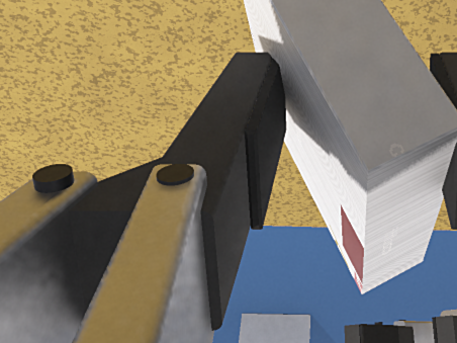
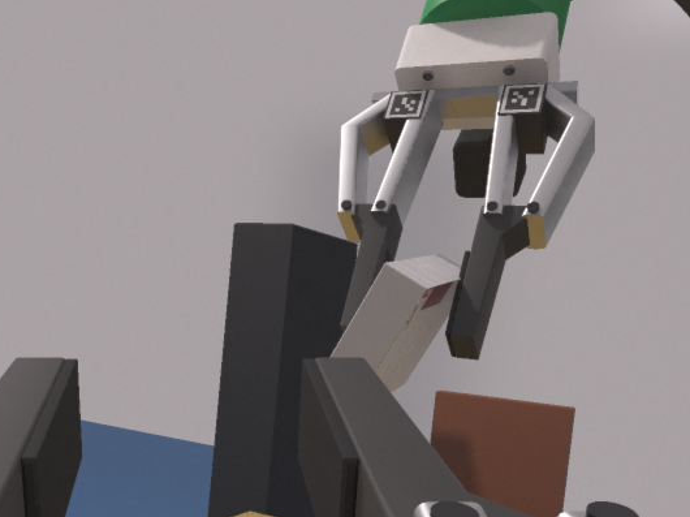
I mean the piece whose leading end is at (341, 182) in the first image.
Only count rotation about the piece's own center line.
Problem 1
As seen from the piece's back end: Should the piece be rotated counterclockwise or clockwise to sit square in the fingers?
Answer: Clockwise
